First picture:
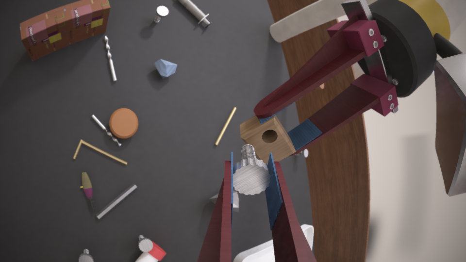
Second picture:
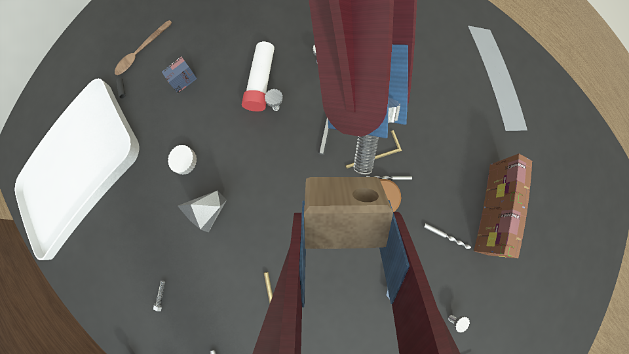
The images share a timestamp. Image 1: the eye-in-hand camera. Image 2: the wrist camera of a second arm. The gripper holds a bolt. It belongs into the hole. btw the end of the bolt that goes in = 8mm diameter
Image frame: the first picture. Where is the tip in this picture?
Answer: [247, 149]

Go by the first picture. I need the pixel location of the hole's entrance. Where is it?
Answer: [269, 136]

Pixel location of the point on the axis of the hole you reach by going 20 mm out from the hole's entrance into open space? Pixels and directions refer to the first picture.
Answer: [275, 157]

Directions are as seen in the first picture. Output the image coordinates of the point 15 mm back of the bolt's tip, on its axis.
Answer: [249, 164]

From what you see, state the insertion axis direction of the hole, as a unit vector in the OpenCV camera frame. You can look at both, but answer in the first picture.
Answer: [0.00, -0.50, 0.86]

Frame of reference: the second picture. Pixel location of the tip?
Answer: [362, 169]

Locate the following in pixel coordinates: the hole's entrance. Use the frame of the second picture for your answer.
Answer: [365, 194]

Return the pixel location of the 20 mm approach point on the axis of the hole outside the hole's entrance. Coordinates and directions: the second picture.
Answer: [371, 141]

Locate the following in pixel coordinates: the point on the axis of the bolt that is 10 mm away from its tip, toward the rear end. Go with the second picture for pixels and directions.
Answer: [366, 147]

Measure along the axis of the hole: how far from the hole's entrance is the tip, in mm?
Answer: 2.2 mm

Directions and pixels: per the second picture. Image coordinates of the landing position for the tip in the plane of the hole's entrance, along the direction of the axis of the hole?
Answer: [362, 174]

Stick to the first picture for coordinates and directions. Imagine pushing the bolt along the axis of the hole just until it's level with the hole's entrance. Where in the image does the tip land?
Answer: [247, 147]

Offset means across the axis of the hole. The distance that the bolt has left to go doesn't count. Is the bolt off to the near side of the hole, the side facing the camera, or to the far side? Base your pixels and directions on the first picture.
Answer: far

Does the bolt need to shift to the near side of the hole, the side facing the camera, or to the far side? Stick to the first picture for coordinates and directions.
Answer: near

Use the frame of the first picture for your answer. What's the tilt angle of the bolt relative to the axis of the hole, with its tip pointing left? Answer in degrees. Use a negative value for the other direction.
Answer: +1

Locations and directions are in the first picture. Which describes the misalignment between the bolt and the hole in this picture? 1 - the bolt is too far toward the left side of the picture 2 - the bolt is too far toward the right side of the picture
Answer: 1

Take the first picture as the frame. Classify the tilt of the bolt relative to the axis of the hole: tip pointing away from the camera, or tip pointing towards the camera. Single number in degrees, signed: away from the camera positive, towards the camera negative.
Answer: +4

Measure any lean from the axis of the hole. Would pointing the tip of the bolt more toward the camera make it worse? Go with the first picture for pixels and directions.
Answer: No
